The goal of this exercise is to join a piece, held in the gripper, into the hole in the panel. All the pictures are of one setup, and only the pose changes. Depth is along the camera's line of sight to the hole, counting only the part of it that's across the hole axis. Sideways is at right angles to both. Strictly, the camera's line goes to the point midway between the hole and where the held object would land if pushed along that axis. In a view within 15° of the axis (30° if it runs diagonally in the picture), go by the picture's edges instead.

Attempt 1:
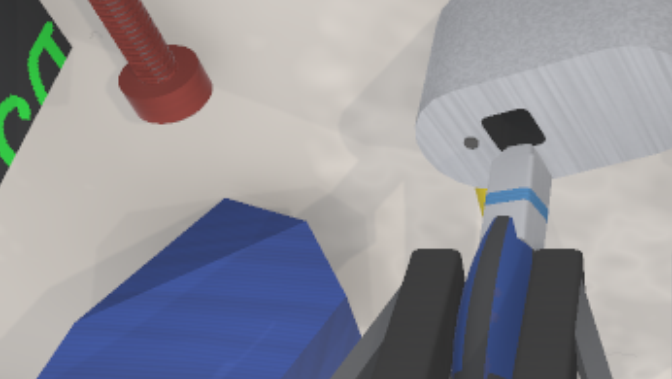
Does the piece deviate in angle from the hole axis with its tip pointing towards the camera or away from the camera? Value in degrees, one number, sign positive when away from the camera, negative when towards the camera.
-9

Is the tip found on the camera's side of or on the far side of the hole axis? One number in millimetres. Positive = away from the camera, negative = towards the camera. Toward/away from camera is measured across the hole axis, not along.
-2.8

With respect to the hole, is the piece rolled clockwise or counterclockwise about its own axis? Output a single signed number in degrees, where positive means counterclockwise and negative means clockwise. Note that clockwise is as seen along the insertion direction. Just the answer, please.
-1

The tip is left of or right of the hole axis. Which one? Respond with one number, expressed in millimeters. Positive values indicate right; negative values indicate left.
1.7

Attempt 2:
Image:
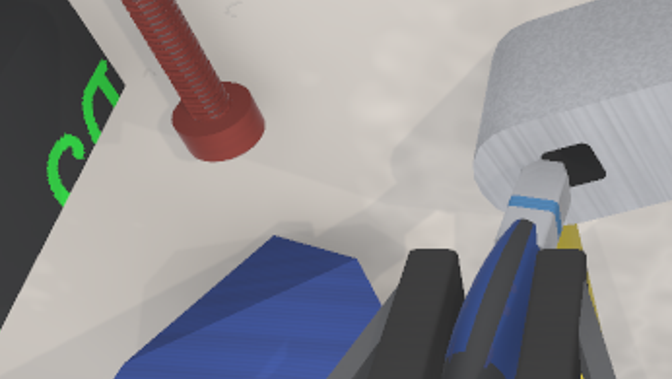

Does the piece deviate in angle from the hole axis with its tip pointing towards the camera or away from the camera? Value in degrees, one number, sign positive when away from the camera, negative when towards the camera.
-3

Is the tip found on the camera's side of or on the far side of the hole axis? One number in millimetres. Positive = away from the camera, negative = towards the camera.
0.7

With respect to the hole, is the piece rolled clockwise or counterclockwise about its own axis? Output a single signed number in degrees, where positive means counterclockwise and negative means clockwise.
-21

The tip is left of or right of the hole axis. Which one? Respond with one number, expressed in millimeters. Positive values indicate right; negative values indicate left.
-2.8

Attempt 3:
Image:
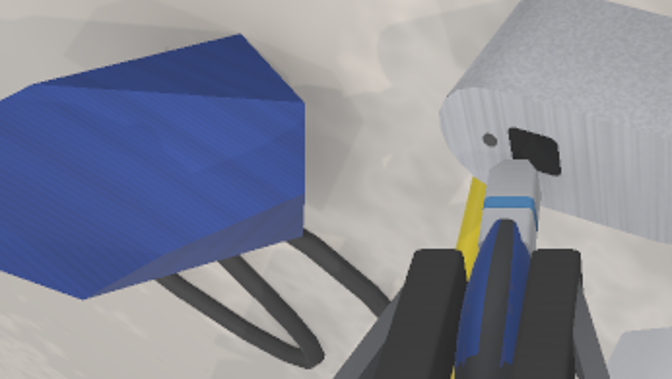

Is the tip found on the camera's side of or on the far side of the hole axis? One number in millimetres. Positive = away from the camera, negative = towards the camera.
4.0

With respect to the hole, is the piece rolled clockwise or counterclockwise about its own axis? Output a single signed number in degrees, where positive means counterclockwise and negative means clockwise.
0

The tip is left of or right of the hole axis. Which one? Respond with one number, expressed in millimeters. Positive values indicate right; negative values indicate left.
-0.7

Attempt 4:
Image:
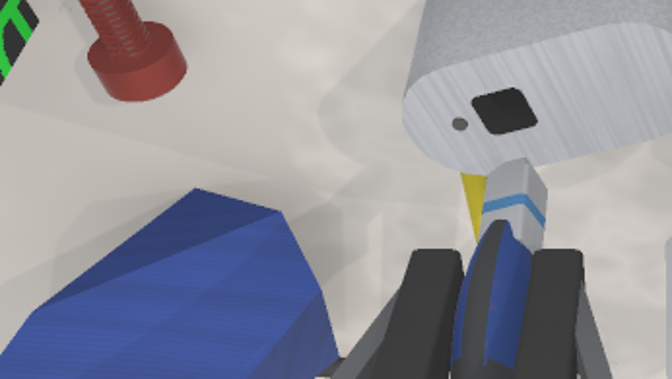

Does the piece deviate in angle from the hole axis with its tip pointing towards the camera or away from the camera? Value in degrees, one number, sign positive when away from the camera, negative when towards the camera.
-2

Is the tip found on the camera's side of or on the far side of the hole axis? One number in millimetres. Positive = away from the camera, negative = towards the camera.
5.0

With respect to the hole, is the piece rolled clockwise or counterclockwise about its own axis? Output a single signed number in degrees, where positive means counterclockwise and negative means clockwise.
3

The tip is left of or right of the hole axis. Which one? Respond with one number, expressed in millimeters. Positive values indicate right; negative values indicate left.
2.8

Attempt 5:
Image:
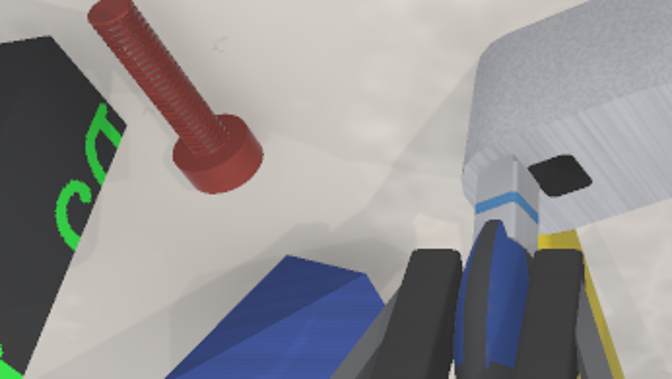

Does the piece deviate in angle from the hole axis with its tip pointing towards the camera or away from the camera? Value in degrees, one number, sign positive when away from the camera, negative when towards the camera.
-1

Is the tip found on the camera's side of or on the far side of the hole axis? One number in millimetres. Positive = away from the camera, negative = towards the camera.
-1.4

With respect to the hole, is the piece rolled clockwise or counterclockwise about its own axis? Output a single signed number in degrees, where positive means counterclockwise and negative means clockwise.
0

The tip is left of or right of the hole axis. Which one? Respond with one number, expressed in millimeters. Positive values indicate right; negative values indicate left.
-6.6
